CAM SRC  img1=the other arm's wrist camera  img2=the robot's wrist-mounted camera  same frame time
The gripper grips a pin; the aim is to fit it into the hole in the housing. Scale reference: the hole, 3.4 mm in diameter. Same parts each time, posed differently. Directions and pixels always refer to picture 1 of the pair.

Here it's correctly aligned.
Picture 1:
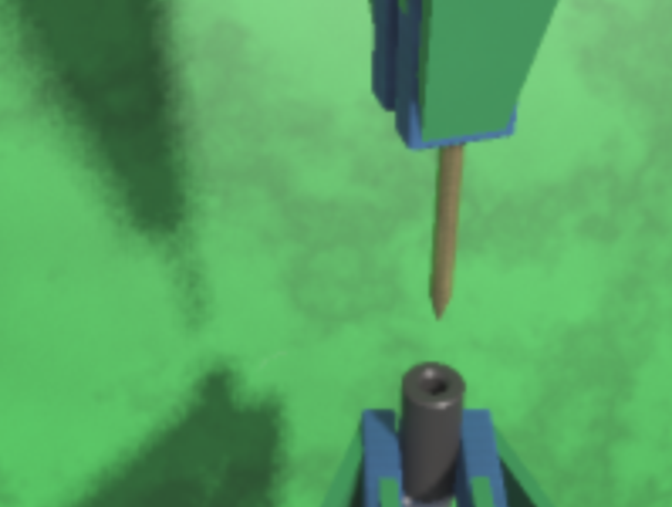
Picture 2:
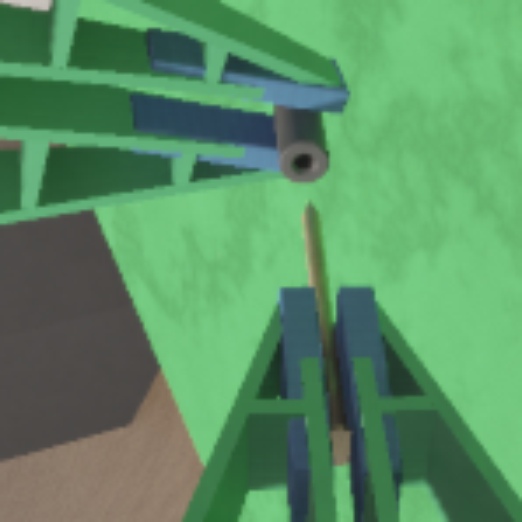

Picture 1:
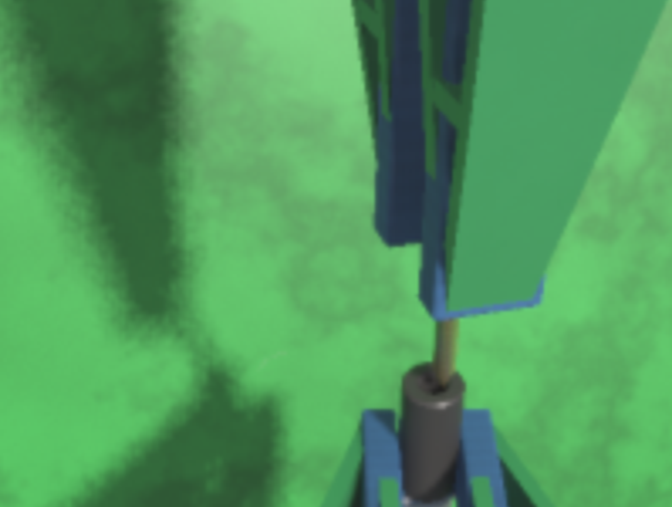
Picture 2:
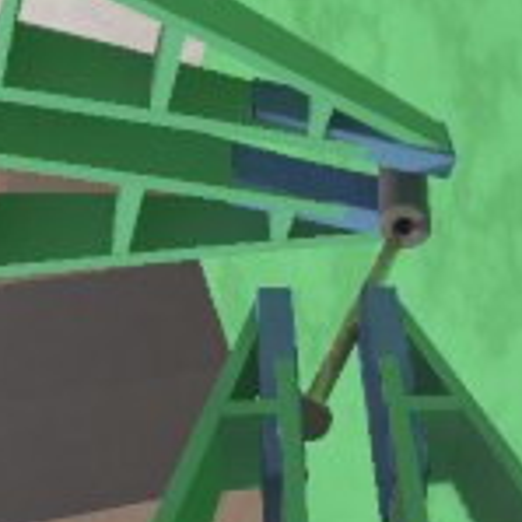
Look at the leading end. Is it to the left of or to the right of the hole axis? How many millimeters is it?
Right, 1.2 mm
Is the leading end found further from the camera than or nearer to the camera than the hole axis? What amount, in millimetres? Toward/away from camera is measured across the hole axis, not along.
Nearer, 0.6 mm
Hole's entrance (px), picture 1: [433, 382]
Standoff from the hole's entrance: 0.2 mm

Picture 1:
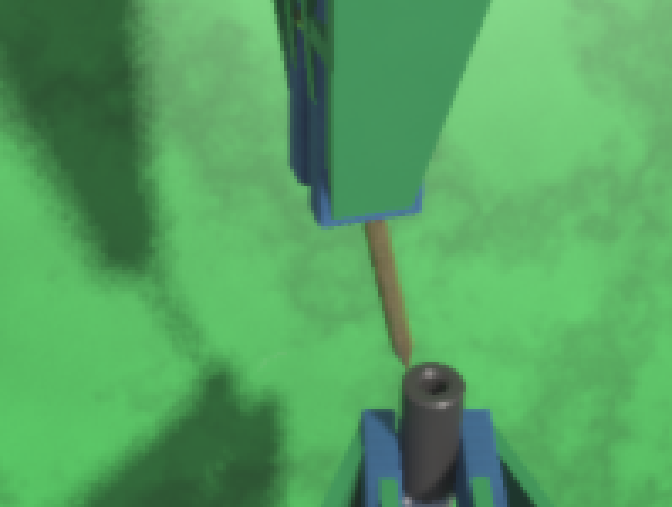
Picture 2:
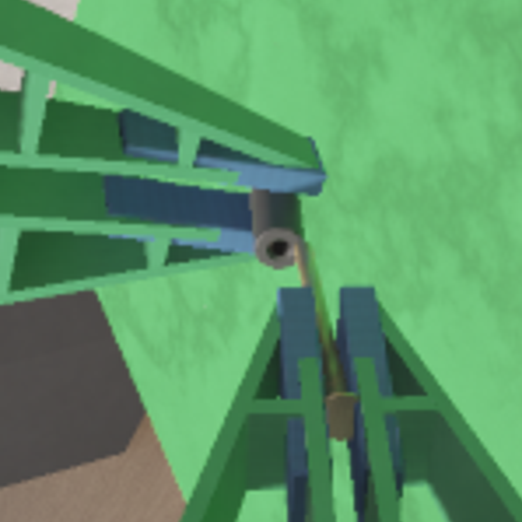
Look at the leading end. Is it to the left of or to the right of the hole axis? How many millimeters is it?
Left, 3.7 mm
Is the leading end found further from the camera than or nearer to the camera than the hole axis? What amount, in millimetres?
Further, 2.1 mm
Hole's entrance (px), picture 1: [433, 382]
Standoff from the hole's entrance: 0.2 mm

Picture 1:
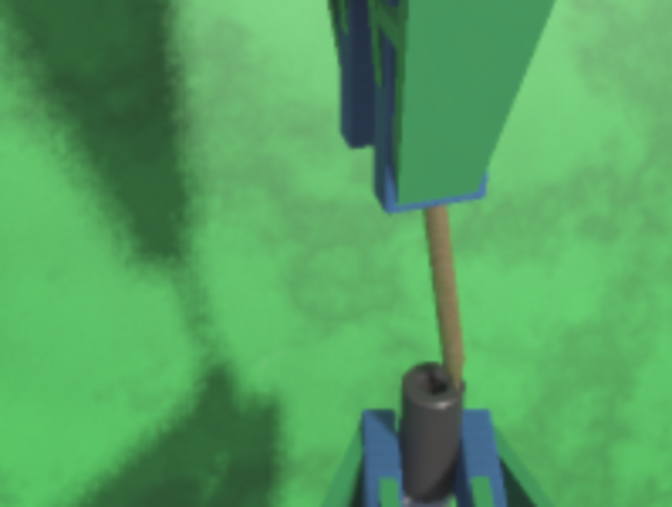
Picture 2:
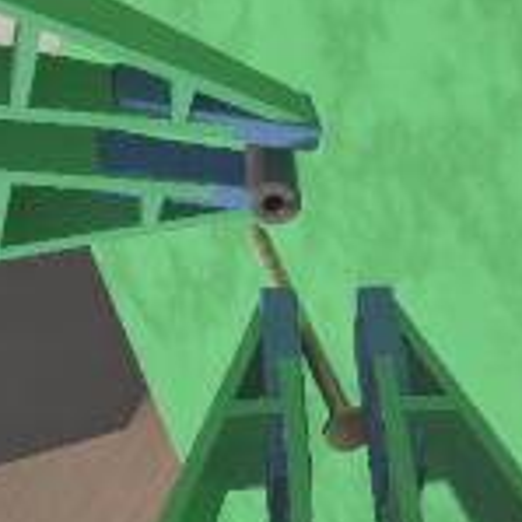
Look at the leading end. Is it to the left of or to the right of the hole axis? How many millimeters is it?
Right, 3.2 mm
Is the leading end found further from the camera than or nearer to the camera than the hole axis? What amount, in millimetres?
Nearer, 2.8 mm
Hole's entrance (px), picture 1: [433, 382]
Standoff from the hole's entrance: 1.9 mm

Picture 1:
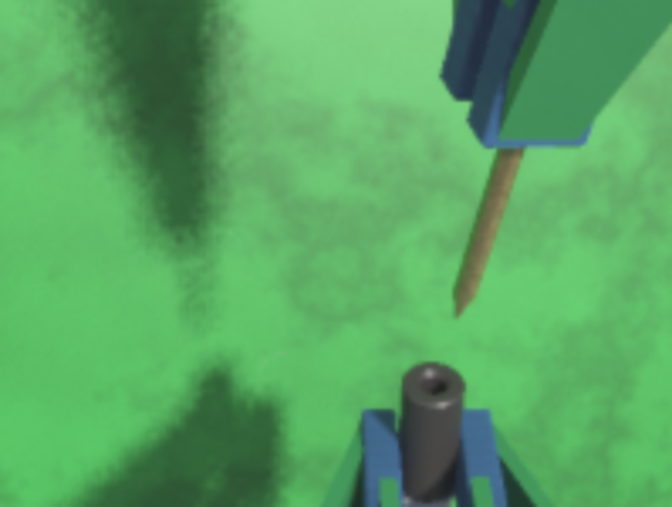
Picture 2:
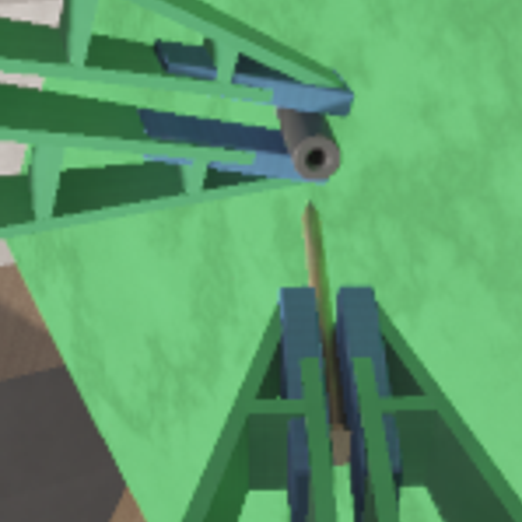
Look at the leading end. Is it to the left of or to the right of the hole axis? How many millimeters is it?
Right, 2.2 mm
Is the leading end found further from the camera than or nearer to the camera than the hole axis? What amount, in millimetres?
Nearer, 3.3 mm
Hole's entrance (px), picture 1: [433, 382]
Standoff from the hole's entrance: 14.9 mm
